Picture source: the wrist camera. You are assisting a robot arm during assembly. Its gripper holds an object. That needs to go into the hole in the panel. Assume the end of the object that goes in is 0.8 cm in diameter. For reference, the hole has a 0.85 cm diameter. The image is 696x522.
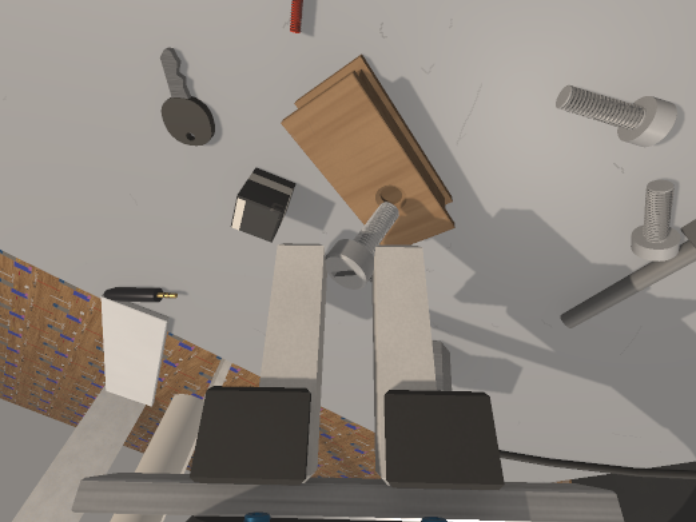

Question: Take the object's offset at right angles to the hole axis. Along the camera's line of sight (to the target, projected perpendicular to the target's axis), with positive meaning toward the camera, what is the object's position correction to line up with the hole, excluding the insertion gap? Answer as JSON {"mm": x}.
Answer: {"mm": -1.3}

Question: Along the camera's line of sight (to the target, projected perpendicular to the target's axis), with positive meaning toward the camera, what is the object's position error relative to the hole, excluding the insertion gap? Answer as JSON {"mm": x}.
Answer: {"mm": 1.3}

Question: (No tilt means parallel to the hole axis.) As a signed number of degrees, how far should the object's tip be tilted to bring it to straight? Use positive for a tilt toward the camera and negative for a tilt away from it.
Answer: -4°

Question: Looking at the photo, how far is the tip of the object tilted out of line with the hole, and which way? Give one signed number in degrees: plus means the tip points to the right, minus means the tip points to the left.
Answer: 21°

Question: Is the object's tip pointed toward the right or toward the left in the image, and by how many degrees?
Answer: Toward the right, 21°
